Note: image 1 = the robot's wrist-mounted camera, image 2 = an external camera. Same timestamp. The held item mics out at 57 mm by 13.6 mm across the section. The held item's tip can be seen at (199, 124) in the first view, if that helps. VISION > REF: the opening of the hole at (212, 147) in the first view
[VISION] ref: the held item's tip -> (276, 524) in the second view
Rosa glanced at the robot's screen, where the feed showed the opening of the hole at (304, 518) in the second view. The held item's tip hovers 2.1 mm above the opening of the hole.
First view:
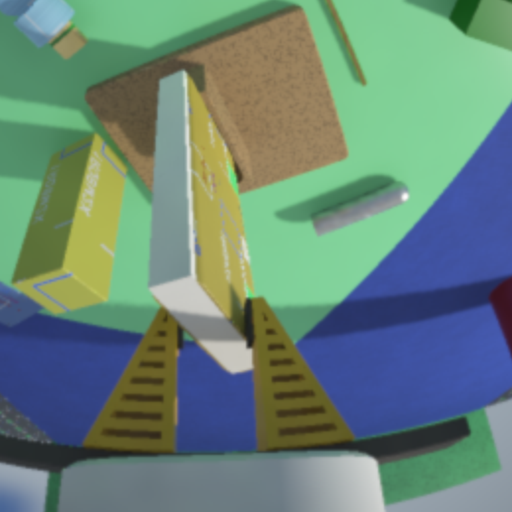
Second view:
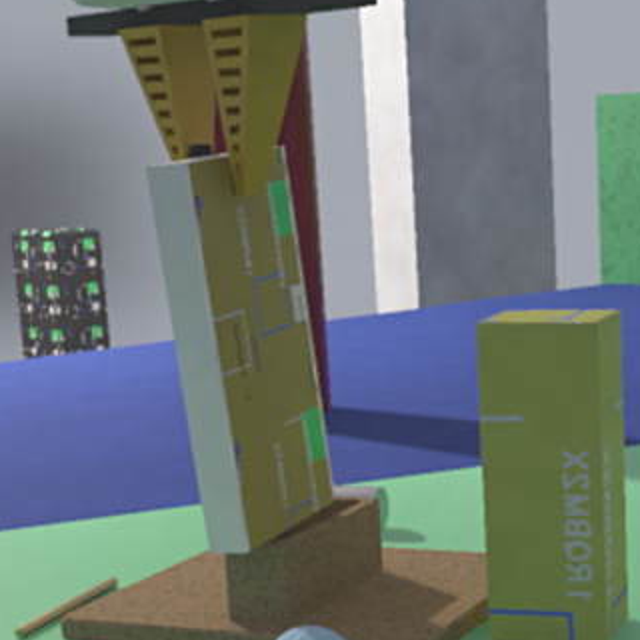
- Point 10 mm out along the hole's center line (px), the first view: (213, 161)
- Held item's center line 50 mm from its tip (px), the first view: (205, 198)
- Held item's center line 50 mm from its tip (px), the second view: (250, 358)
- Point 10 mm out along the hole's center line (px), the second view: (302, 486)
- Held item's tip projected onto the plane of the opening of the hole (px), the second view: (276, 531)
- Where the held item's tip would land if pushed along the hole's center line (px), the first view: (199, 122)
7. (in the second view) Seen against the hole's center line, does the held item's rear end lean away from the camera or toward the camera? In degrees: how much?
Toward, 1°
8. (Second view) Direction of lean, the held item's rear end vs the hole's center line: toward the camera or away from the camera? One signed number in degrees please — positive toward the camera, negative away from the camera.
1
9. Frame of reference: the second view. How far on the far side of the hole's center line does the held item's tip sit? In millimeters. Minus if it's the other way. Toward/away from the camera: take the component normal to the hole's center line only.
-15
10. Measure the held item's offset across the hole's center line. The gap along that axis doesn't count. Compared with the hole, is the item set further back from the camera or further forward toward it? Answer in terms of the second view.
Further forward
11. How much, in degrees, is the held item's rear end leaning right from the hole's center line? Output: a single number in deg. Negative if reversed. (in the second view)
-5
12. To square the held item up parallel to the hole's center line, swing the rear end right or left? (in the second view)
Right
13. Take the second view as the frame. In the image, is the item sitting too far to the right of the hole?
No
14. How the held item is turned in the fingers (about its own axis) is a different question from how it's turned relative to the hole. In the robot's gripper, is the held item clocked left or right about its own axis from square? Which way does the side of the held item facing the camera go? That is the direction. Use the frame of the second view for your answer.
Right
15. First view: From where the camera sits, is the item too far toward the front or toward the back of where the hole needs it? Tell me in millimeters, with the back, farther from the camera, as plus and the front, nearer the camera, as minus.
-16 mm
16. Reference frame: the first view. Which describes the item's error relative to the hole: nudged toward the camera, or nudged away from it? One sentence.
It's nudged toward the camera.
